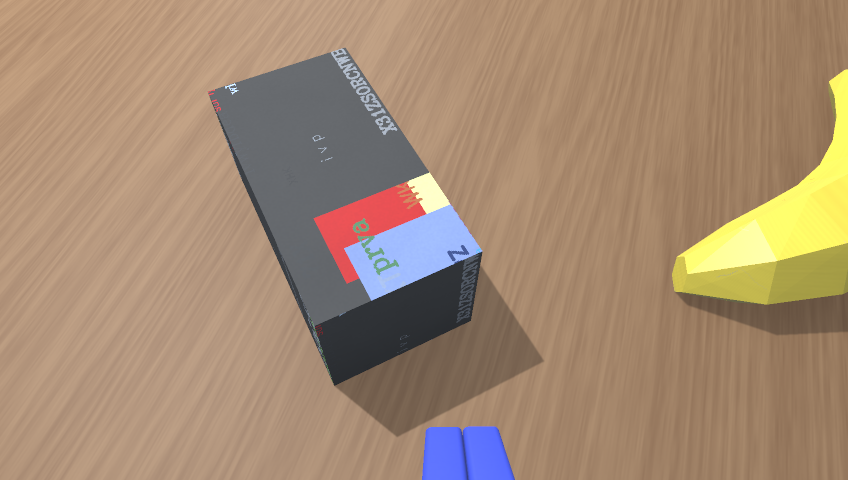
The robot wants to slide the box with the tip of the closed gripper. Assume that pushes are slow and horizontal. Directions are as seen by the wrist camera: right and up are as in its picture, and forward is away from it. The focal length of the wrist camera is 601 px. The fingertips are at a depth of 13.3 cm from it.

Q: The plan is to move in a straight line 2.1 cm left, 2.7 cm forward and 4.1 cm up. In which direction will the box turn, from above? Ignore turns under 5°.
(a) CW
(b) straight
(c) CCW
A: b

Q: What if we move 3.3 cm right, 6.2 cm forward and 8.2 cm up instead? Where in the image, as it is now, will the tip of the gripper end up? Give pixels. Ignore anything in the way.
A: (550, 140)

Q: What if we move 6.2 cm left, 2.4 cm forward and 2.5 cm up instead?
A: (218, 333)
